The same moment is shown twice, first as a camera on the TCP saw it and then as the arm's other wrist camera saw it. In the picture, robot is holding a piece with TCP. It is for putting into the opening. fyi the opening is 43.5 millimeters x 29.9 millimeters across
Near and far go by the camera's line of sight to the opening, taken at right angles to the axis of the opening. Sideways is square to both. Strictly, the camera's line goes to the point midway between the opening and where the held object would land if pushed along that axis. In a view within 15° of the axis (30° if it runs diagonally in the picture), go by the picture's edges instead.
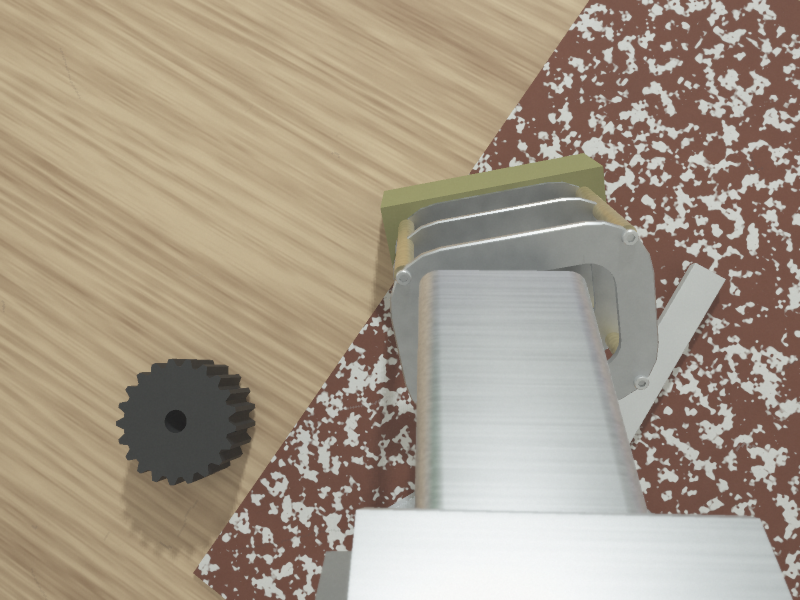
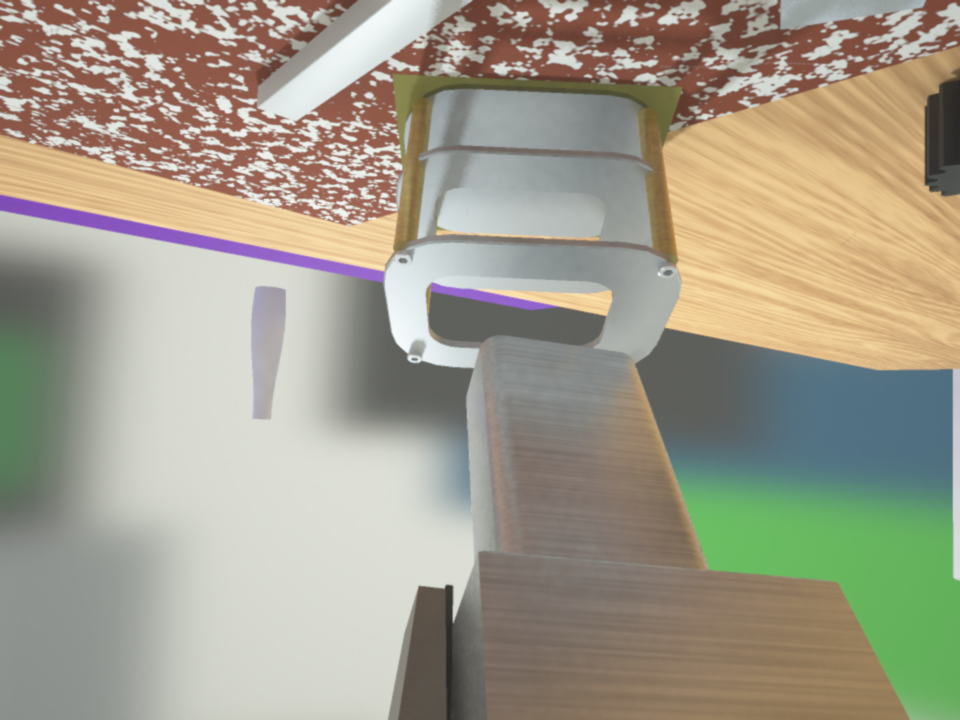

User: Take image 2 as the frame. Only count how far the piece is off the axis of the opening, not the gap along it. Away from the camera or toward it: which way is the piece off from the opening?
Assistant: away
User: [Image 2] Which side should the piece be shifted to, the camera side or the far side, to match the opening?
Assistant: The camera side, 11.9 mm.
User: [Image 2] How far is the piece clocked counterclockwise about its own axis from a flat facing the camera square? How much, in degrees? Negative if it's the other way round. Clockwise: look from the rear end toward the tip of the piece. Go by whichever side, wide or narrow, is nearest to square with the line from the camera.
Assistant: -24
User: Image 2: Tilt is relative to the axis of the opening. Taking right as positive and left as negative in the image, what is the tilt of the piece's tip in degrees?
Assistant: -6°
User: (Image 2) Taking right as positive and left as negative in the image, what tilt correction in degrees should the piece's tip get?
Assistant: 6°
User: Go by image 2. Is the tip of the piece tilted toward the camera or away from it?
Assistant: away
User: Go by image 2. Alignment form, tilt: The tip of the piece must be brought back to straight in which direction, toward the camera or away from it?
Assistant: The tip must be brought back 20° toward the camera.
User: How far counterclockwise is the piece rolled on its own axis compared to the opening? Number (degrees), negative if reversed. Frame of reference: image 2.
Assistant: -11
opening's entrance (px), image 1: [534, 327]
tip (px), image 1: [499, 310]
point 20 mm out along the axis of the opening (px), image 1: [548, 362]
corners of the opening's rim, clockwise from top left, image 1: [441, 288], [614, 258], [623, 365], [460, 391]
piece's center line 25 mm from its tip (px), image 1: [508, 391]
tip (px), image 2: [549, 383]
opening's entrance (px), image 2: [517, 317]
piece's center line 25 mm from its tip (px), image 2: [564, 458]
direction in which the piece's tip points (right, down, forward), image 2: [-0.05, -0.63, 0.77]
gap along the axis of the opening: 11.5 mm
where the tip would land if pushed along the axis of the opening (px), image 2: [548, 343]
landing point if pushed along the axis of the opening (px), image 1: [494, 293]
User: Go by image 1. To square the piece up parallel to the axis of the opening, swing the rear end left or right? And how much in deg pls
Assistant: right, 8°
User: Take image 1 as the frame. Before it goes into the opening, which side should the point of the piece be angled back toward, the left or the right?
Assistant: It should be angled back toward the left.
